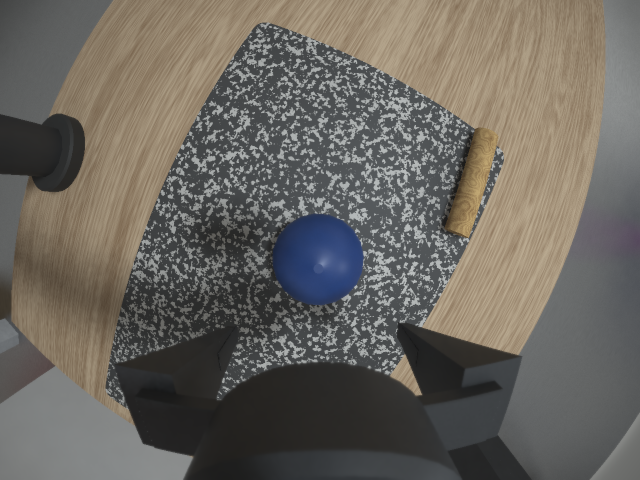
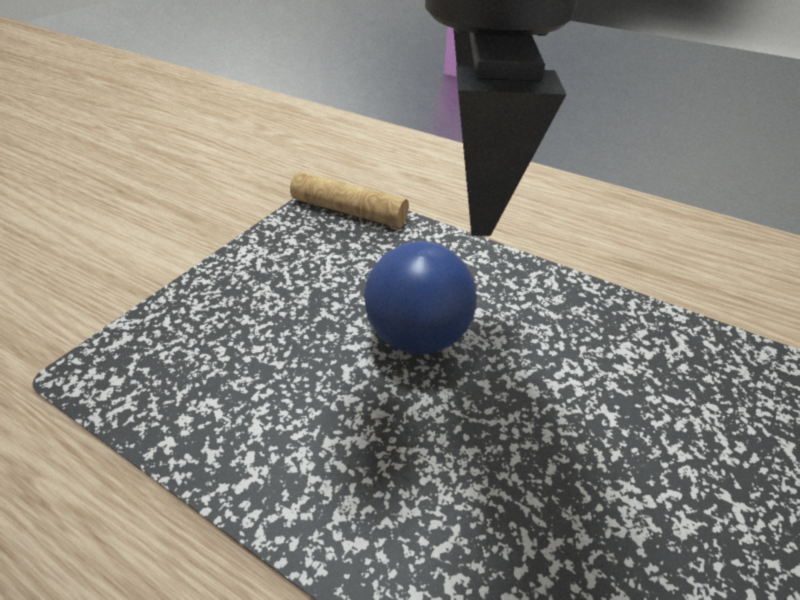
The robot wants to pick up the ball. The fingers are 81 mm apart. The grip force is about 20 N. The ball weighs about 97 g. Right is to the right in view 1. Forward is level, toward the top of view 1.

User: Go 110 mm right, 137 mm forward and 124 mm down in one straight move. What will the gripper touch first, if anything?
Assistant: The wooden rod
